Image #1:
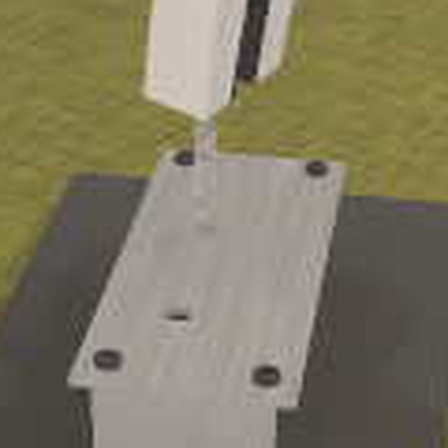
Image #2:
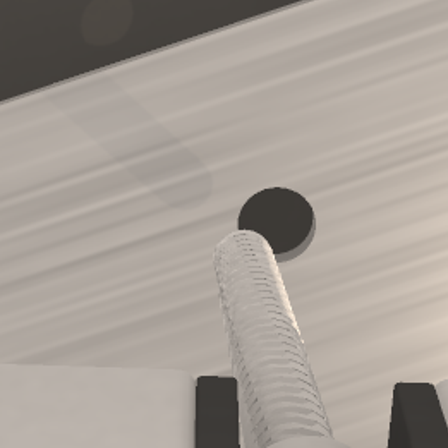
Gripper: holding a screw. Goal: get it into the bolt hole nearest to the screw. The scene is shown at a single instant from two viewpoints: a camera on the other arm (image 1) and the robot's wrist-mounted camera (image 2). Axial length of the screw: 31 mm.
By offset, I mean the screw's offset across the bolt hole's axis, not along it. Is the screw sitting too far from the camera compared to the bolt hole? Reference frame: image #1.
No
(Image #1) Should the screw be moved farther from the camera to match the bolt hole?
Yes
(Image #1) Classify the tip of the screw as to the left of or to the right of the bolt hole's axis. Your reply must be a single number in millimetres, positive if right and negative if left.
-1
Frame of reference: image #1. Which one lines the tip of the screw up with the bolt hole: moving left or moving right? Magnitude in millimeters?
1 mm right
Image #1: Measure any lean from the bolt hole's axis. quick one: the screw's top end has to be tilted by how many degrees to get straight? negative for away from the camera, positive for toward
+2°
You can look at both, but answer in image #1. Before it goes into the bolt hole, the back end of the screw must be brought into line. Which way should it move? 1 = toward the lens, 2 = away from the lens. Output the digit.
1
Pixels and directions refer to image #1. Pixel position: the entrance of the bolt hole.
(205, 231)
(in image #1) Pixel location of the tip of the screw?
(202, 212)
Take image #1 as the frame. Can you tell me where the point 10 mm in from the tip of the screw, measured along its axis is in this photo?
(204, 163)
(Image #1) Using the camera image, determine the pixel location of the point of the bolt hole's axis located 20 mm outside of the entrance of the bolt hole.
(208, 133)
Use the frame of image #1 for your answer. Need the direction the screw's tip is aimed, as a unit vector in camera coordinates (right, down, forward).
[-0.01, 0.87, 0.50]
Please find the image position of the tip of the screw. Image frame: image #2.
(242, 256)
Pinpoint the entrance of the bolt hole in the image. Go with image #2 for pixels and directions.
(276, 225)
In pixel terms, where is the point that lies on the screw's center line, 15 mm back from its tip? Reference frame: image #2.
(269, 364)
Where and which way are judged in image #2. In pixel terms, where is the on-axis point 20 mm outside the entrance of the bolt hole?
(308, 356)
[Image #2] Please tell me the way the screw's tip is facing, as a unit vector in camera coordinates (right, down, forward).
[-0.06, -0.16, 0.99]
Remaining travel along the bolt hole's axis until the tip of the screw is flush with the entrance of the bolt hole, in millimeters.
5 mm
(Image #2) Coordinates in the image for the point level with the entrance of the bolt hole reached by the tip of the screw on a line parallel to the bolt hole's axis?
(239, 230)
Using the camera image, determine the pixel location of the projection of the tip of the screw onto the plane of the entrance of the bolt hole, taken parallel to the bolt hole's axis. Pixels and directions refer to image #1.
(201, 237)
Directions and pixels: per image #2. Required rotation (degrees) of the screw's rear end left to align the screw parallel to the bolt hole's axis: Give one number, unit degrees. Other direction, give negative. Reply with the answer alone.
2
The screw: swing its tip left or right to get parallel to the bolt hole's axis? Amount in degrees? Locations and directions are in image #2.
2° right
